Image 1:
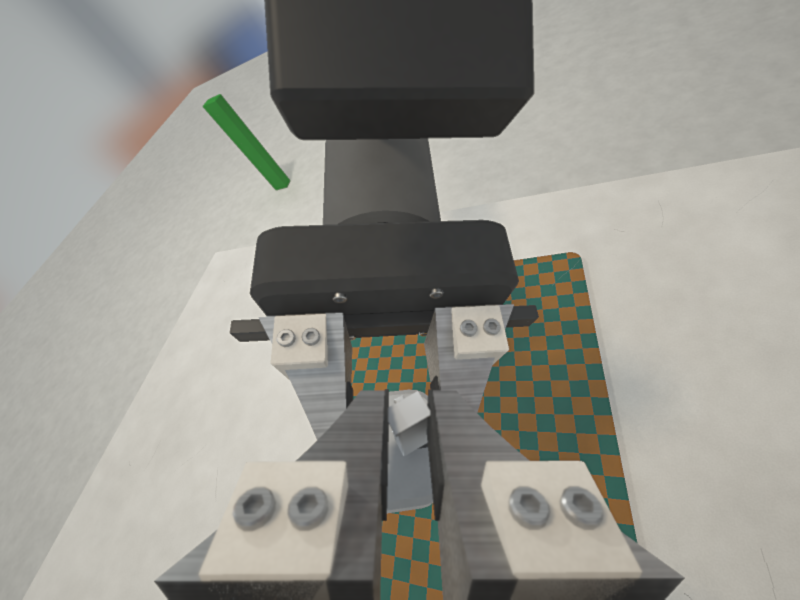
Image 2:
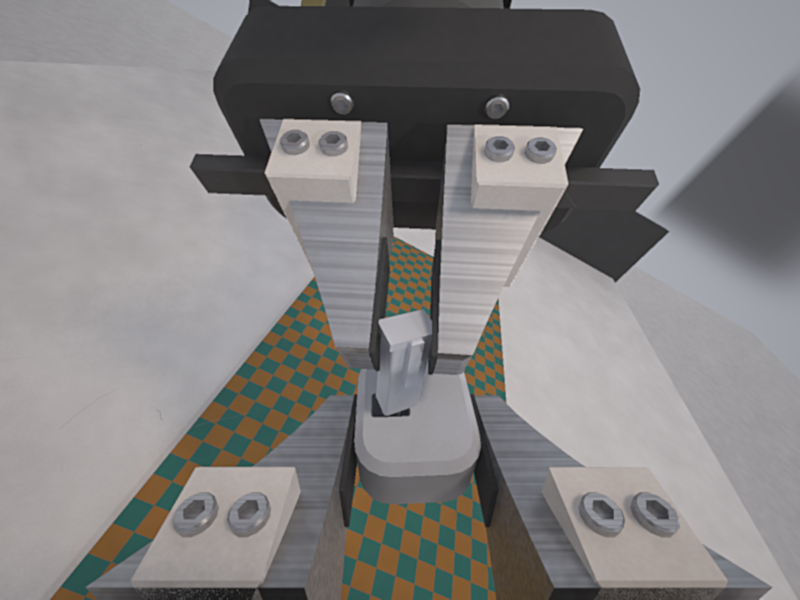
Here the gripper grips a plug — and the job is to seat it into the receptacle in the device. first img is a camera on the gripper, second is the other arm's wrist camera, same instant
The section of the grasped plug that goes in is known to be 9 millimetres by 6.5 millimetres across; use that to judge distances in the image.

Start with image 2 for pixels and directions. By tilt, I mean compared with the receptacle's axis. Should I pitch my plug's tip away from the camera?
No.
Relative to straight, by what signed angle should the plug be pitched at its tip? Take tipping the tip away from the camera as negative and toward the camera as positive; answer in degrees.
+3°
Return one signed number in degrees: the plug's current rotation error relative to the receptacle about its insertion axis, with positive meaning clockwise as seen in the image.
-21
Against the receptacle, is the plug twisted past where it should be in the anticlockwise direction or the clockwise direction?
anticlockwise
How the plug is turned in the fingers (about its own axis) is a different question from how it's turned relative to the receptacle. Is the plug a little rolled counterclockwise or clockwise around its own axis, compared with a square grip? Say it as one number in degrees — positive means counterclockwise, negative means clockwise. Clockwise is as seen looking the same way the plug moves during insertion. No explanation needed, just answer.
28
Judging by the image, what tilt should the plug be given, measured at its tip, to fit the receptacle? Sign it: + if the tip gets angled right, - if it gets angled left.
5°
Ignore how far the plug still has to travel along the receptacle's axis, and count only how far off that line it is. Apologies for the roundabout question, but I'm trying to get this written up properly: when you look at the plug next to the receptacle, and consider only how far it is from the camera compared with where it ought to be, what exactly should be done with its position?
Move it closer to the camera
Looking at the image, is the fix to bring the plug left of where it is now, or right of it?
The fix is to bring it left.
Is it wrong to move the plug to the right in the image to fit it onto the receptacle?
Yes
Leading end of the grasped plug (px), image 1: (411, 440)
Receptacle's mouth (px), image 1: (415, 437)
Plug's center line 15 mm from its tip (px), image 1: (409, 425)
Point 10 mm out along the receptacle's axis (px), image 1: (417, 429)
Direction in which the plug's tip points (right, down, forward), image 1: [0.07, 0.60, 0.79]
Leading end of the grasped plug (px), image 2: (396, 400)
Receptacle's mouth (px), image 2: (390, 404)
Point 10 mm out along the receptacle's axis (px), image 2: (390, 378)
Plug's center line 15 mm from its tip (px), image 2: (402, 361)
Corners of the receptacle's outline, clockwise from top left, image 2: (371, 393), (408, 392), (410, 416), (371, 417)
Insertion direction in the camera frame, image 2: [-0.01, 0.79, 0.62]
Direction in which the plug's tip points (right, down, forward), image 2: [-0.09, 0.76, 0.65]
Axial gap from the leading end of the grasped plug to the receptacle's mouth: 1 mm
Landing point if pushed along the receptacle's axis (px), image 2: (396, 401)
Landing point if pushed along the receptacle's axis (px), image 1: (411, 440)
